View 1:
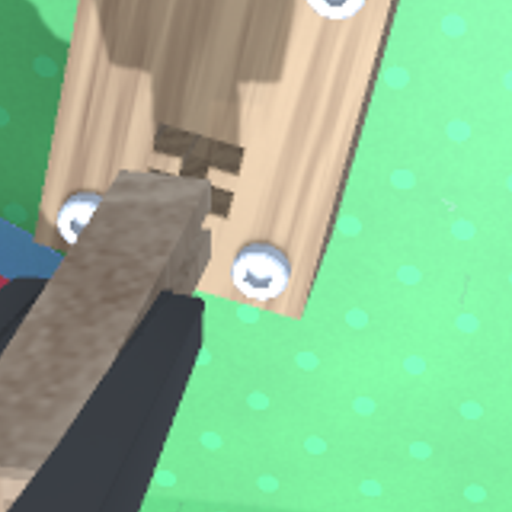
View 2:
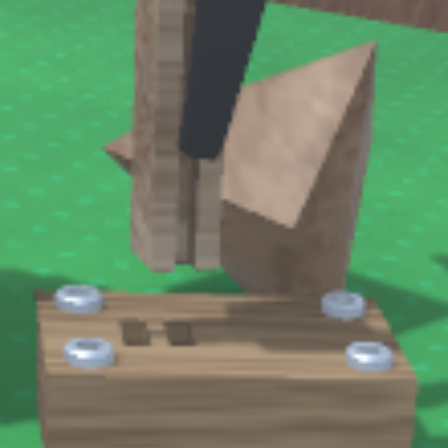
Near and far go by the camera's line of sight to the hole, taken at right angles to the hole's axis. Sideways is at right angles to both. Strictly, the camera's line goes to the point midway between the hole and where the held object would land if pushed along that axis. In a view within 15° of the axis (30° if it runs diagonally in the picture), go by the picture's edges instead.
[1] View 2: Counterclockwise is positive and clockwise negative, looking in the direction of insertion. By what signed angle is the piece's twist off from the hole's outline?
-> +12°
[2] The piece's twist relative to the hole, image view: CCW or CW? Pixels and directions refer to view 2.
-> CCW
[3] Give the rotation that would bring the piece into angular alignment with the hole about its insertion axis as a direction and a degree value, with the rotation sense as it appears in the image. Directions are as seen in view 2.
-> clockwise 12 deg
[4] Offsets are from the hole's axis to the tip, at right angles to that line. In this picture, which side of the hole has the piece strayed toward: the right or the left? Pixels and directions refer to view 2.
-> It has strayed toward the right.
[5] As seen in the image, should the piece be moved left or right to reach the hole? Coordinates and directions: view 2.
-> Left
